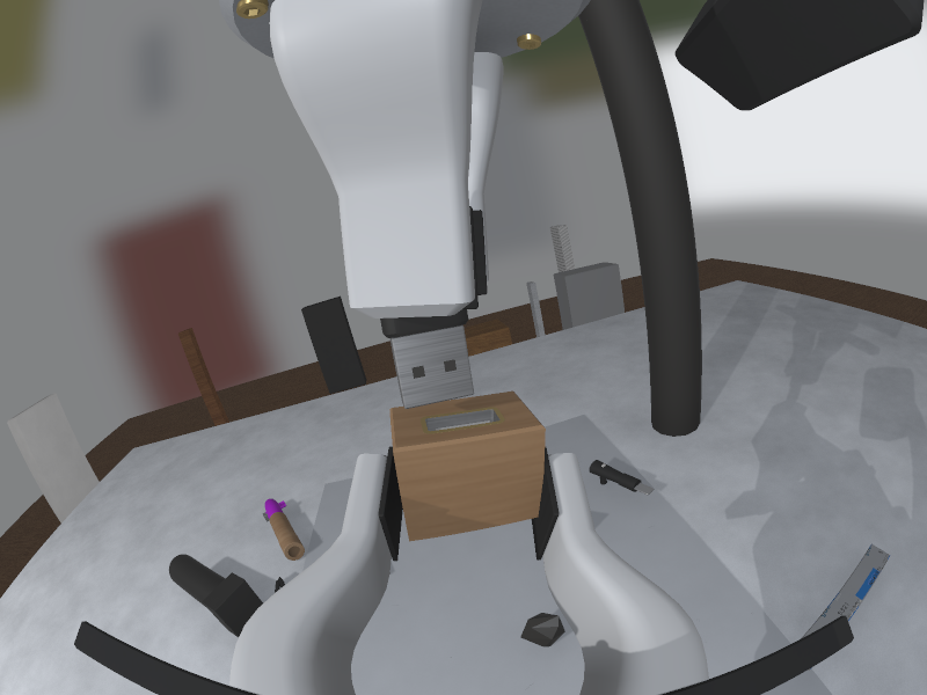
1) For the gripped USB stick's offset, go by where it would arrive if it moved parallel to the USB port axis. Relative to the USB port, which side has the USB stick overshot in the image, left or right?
Left
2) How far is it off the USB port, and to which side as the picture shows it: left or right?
3.9 mm to the left
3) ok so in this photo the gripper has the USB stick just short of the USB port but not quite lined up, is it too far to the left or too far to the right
too far to the left
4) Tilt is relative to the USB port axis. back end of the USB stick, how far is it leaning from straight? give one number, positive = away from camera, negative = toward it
+9°
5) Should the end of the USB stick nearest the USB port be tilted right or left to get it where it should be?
left
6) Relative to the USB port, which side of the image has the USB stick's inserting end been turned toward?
Right
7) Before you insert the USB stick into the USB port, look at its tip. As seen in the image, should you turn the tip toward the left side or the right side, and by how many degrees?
The left side, 5 degrees
